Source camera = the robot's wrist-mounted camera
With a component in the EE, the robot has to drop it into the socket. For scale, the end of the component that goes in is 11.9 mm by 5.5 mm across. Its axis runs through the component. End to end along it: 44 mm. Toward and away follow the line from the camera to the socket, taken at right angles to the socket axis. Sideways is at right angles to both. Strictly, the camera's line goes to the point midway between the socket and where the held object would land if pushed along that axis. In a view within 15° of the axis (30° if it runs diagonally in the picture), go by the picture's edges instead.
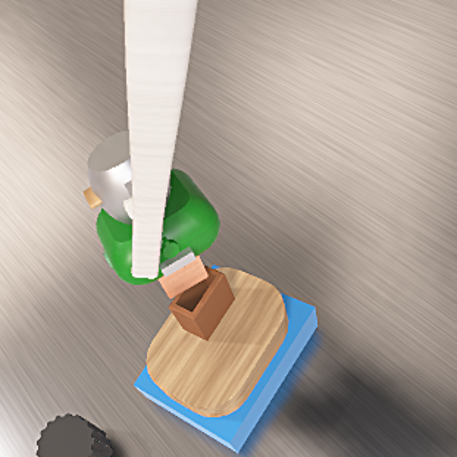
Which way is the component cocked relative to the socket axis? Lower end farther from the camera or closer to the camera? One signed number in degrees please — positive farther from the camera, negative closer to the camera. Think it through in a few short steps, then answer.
If it were straight, the component would be seen about 34° from end-on
It's seen about 47° from end-on
Its tail end leans 47 - 34 = 13° farther from the camera, so its lower end points closer to the camera
So: -13

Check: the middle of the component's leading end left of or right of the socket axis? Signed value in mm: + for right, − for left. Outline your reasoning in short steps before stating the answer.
Lower end at [185, 282], socket at [195, 289]
Gap along the axis ≈ 2.2 mm
Pushed straight in, it lands at [188, 286]
Its miss has a component of 5.1 px left
Scale that way ≈ 3.7 px/mm
Offset = 5.1 / 3.7 = 1.4 mm
So: -1.4

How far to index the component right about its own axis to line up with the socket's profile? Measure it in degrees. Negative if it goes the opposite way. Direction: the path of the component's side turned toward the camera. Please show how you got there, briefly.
Across its lower end, its midline runs from [167, 292] to [204, 271]
Matched to the socket, that would run from [173, 297] to [197, 267]
So it's rolled about 30° left
So: 30

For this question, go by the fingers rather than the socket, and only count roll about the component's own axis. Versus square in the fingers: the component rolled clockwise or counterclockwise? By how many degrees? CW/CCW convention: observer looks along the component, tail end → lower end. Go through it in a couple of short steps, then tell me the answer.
Across its lower end, its midline runs from [167, 292] to [204, 271]
Square in the fingers, that would run from [166, 286] to [205, 277]
So it's rolled about 25° counterclockwise
So: 25 degrees counterclockwise

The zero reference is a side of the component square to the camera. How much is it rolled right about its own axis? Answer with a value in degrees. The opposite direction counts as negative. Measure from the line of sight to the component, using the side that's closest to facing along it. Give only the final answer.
2

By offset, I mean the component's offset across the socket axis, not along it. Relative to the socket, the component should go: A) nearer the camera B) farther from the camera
A

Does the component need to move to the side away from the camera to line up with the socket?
No
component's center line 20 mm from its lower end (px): [157, 229]
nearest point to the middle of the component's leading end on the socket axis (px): [193, 285]
